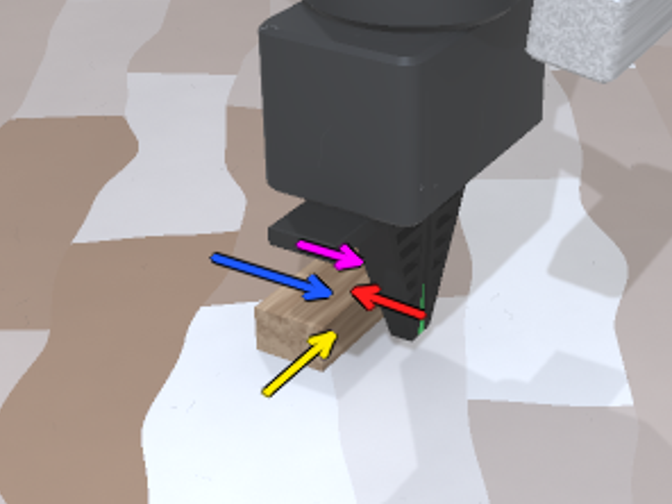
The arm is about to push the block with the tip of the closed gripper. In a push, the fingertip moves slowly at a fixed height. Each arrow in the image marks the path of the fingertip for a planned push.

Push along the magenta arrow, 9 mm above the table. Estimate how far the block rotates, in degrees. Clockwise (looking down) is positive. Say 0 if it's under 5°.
18
